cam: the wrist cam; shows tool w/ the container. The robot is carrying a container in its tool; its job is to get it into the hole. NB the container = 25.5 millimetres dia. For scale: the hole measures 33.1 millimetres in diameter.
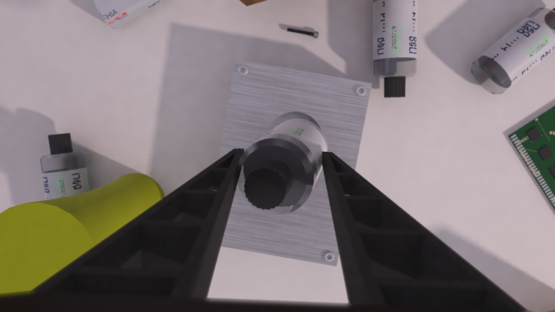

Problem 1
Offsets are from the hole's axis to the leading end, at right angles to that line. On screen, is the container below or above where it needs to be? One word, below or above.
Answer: above

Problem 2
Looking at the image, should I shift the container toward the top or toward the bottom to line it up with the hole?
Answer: Shift it toward the bottom of the image.

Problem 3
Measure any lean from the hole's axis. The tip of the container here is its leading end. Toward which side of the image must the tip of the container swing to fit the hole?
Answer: Left

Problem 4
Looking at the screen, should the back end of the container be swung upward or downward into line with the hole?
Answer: upward

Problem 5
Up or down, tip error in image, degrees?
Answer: Up 7°

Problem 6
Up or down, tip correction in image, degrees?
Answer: Down 7°
